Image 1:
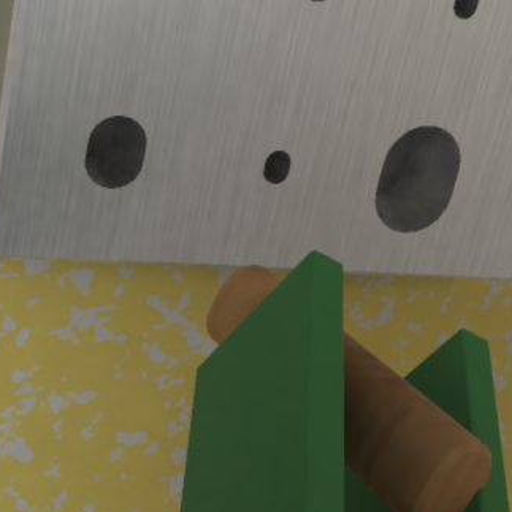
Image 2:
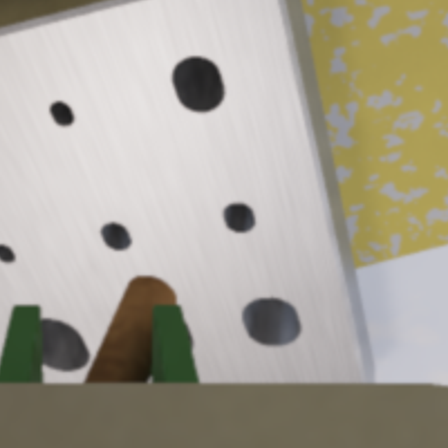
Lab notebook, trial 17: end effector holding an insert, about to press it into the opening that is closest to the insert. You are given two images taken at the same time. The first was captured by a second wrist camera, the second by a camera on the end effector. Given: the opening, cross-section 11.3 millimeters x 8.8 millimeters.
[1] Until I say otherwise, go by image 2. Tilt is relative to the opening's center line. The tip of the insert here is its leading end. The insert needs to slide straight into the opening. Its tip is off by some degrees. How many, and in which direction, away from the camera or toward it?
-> 5 degrees, toward the camera.

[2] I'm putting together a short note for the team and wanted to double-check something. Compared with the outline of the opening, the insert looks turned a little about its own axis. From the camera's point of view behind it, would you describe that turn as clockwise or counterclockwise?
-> Clockwise

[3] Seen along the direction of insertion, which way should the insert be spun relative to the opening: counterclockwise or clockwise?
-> It should be spun counterclockwise.

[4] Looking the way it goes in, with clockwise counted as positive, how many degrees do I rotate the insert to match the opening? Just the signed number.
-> -20

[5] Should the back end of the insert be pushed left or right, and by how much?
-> Right, 9°

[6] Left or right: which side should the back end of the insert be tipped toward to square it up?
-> Right

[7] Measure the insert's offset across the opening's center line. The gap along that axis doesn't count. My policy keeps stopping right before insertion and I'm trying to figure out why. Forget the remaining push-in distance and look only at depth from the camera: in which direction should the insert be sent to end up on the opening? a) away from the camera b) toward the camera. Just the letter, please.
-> b

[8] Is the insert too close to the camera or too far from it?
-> Too far

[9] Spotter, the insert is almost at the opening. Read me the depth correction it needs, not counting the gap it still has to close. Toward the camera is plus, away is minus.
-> +1 mm
